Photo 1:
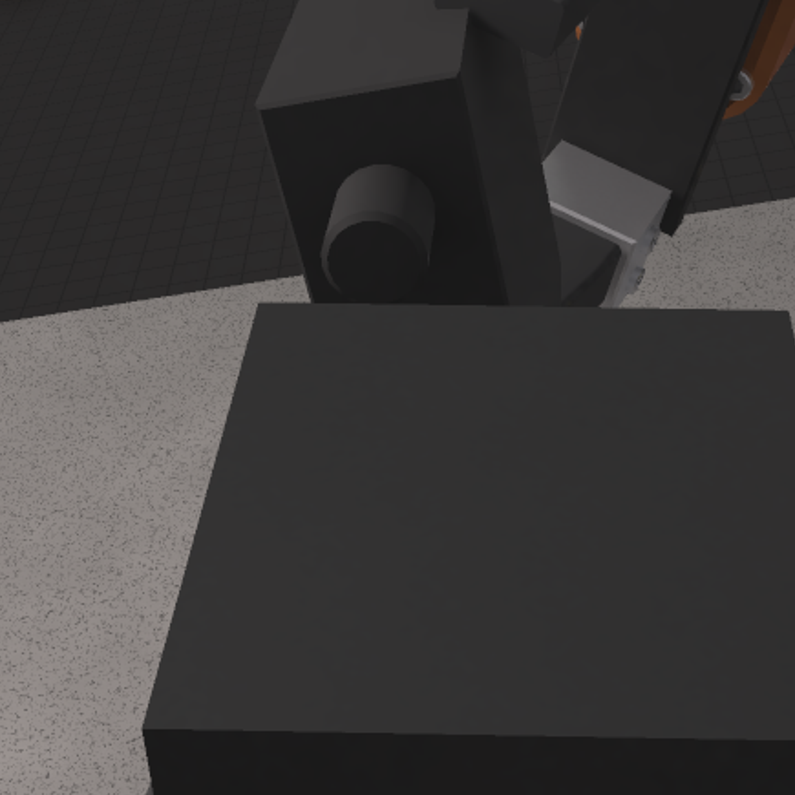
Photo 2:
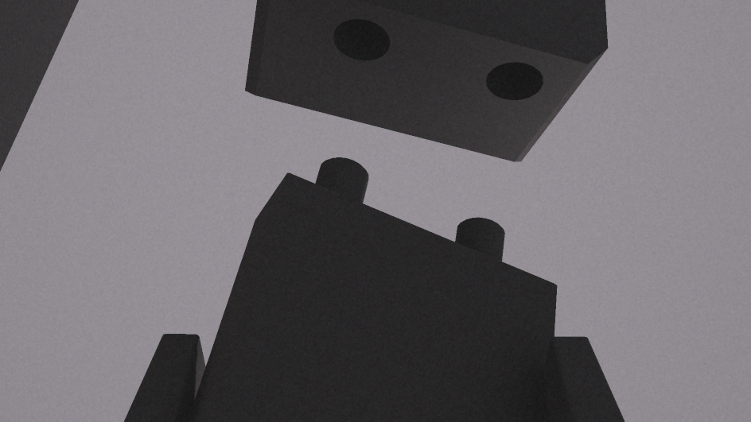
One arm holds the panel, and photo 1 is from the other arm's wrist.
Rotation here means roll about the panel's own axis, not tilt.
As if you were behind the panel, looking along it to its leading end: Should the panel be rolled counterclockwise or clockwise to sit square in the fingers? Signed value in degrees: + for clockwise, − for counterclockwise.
-25
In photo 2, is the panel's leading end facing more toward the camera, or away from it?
away
